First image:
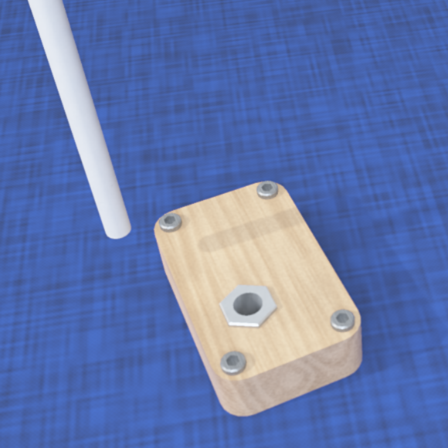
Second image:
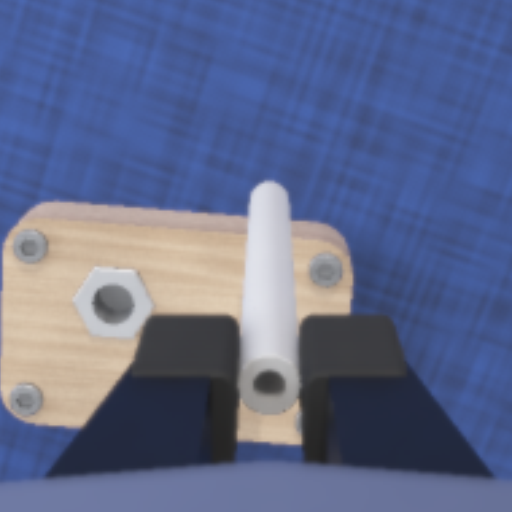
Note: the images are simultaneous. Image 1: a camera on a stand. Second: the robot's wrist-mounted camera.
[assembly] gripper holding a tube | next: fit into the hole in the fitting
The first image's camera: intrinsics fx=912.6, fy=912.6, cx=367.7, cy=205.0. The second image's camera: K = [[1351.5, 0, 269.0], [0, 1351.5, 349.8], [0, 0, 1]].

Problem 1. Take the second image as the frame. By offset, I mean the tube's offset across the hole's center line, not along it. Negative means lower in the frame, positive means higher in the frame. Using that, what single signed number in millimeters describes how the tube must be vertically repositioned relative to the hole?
-23.4 mm

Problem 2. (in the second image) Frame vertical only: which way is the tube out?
Toward the top

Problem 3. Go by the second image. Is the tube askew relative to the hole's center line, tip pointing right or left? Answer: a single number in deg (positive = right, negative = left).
-0.9
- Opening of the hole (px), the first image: [247, 304]
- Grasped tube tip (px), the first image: [118, 229]
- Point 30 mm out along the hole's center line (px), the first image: [234, 229]
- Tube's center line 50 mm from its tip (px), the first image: [71, 83]
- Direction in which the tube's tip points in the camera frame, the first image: [0.03, 0.72, 0.70]
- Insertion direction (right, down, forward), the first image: [0.02, 0.71, 0.71]
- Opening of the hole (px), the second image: [113, 304]
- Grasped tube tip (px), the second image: [269, 201]
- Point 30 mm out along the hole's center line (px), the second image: [91, 350]
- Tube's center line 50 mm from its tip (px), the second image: [269, 267]
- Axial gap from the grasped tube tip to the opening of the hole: 14.9 mm
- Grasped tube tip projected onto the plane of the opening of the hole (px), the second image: [270, 185]
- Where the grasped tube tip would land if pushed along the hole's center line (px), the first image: [129, 265]

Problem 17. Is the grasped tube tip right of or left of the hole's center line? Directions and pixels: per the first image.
Left

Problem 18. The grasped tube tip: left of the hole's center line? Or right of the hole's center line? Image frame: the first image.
Left
